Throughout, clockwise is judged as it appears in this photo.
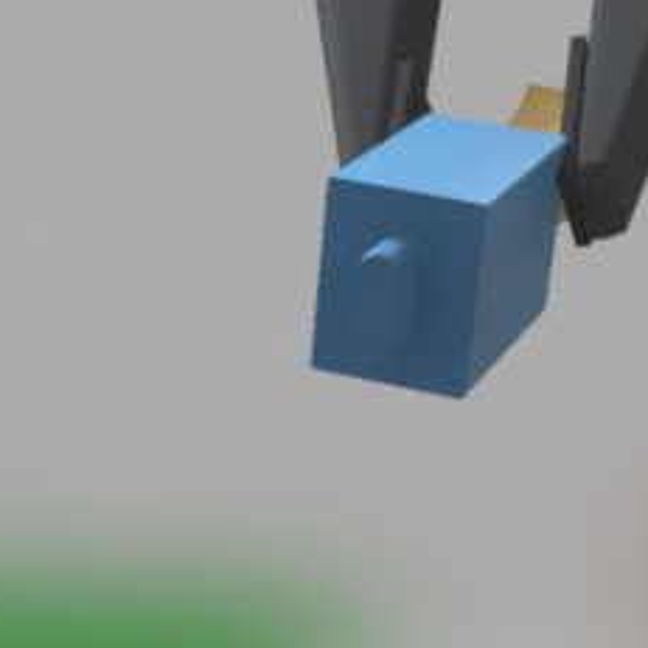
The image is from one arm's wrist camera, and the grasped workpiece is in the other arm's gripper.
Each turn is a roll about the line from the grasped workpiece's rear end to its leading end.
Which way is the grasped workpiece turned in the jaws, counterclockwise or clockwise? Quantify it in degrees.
16° clockwise
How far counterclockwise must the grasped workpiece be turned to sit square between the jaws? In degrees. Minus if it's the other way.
+16
